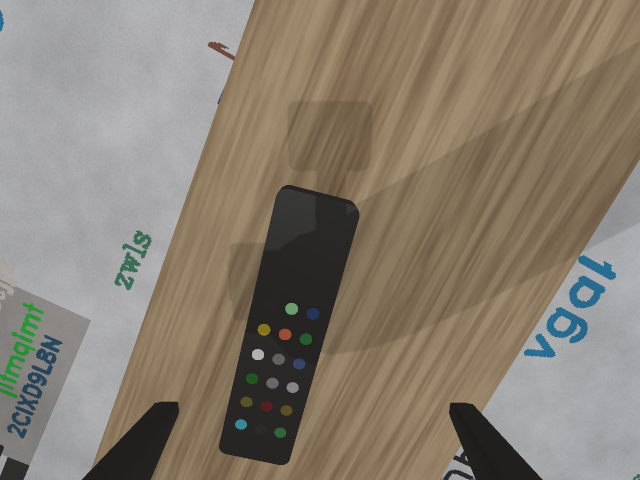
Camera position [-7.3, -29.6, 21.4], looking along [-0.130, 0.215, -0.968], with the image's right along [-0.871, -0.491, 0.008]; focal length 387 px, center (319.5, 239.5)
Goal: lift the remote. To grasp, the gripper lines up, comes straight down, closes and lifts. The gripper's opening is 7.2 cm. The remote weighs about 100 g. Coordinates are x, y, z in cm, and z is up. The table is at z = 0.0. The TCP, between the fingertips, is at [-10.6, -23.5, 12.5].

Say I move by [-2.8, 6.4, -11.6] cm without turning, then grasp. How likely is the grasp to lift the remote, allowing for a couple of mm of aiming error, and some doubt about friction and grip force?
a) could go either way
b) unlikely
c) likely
b

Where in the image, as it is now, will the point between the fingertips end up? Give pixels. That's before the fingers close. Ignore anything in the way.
[304, 378]

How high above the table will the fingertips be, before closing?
0.9 cm

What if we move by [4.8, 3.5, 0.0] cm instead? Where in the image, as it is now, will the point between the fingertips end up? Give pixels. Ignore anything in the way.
[95, 431]

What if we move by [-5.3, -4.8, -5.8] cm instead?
[488, 275]

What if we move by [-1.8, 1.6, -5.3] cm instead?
[335, 369]

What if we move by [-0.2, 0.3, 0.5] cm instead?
[315, 433]
